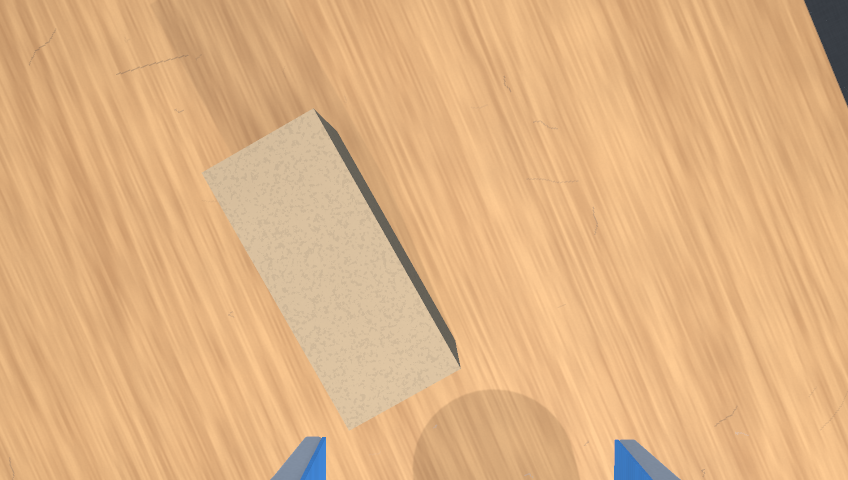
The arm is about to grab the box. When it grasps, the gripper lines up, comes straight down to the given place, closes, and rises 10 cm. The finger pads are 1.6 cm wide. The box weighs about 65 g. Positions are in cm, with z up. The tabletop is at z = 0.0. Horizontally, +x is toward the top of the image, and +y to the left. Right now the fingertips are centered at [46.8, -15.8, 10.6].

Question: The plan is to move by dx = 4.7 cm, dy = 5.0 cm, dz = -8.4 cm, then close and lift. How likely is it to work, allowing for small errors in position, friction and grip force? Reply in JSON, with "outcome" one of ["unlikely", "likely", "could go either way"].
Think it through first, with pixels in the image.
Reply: Open fingertips: [249, 264] and [428, 264]
Their height above the table: 2.2 cm
Way in: clear.
The fingers overlap it by 2.6 cm from their tips.
Width at the pads: 6.2 cm
Once gripped, the pads press on it about 20° from head-on.
Weight: about 65 g
Center of mass: [342, 265], 0.1 cm horizontally from the middle of where it's gripped
The pads can hold that.
Answer: {"outcome": "likely"}

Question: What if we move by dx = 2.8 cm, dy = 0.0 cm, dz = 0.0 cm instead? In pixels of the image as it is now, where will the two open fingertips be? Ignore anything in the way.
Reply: [325, 360] and [615, 362]

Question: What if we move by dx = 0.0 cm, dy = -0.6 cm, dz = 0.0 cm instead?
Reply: [347, 466] and [635, 469]

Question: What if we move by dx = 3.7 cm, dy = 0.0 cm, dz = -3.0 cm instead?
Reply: [344, 307] and [582, 308]

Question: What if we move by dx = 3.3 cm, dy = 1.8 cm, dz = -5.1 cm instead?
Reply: [303, 309] and [514, 310]

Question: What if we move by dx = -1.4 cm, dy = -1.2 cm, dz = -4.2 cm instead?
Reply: [384, 449] and [605, 451]

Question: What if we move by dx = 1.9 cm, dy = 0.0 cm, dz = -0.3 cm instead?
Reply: [328, 391] and [610, 393]
